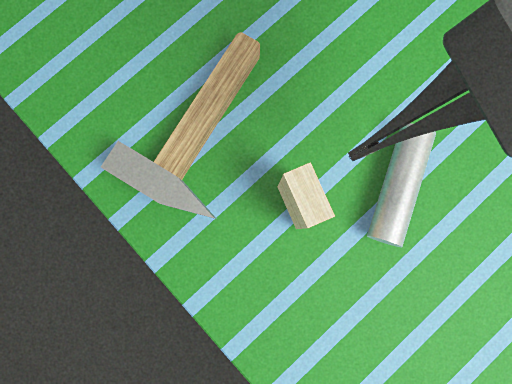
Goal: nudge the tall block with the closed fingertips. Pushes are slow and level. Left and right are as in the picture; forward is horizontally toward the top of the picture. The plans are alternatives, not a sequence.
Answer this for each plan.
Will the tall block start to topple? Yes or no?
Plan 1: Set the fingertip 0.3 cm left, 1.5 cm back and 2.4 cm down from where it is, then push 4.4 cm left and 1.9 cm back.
Yes
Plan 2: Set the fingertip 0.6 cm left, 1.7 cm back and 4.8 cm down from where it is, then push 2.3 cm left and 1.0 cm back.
Yes
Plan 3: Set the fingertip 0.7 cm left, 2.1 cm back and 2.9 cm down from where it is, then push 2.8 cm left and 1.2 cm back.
Yes
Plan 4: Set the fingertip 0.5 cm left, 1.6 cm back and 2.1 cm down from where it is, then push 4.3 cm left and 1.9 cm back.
Yes
